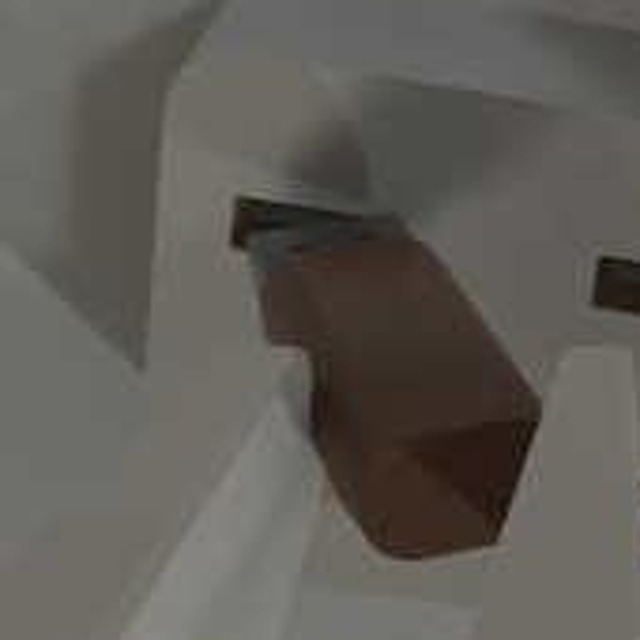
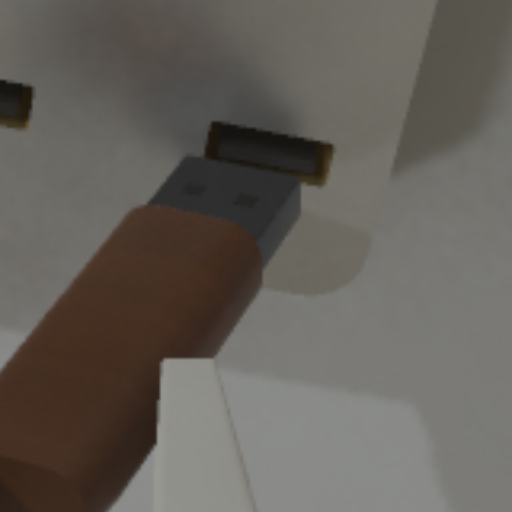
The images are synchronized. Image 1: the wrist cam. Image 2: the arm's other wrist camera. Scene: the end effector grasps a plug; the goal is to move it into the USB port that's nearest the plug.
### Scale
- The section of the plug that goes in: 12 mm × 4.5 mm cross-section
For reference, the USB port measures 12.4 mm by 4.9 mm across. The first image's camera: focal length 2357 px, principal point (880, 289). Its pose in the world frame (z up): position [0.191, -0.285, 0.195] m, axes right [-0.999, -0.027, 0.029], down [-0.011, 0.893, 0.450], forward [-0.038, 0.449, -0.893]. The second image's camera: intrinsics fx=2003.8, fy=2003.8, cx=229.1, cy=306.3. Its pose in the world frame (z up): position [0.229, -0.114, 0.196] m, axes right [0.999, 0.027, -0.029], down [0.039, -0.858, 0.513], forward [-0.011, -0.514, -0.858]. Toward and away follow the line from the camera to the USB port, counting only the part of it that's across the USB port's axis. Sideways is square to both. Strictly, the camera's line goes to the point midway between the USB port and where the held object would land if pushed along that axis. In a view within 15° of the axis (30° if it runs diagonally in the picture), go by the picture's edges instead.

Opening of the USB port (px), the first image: (307, 234)
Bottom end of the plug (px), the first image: (325, 248)
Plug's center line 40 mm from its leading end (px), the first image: (435, 439)
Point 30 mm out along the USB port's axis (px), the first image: (228, 417)
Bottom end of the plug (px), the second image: (243, 184)
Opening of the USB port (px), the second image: (268, 154)
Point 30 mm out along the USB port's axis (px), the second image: (264, 312)
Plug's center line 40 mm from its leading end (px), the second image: (58, 434)
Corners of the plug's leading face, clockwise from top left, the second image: (185, 152), (301, 176), (301, 216), (187, 191)
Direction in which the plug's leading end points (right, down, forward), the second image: [0.38, -0.56, 0.74]
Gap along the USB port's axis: 4.7 mm
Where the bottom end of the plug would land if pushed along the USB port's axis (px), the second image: (244, 162)
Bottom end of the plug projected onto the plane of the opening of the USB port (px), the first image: (335, 223)
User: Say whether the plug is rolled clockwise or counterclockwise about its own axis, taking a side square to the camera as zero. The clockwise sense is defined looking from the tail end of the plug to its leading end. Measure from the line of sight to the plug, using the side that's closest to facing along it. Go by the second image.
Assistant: Counterclockwise
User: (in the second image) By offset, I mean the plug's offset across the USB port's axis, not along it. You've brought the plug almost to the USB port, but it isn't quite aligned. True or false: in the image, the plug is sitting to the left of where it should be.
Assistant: True
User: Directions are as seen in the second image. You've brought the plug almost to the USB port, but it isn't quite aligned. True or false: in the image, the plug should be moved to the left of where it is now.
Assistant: False
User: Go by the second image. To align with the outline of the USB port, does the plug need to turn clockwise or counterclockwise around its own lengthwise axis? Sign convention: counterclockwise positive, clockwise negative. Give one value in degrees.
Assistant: -11
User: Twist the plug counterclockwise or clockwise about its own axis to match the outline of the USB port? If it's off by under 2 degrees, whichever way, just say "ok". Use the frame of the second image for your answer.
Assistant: Clockwise
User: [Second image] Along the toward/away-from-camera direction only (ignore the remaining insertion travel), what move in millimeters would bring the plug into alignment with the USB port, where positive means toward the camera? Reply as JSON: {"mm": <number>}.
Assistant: {"mm": 1.0}
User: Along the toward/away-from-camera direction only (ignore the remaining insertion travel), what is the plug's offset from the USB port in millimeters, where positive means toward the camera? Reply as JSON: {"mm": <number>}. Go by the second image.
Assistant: {"mm": -1.0}
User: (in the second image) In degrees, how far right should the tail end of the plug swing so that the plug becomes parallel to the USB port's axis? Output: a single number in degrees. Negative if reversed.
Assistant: 21
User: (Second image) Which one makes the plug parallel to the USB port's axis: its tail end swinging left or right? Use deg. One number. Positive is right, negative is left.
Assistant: 21
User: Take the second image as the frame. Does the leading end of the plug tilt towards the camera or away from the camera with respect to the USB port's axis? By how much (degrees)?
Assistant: Towards, 7 degrees
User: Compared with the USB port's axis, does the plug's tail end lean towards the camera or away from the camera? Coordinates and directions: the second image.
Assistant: Away
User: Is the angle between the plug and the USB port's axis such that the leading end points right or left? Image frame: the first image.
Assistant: Left
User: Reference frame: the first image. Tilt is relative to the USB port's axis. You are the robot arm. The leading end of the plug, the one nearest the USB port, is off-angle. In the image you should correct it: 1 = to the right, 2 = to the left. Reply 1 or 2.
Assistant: 1
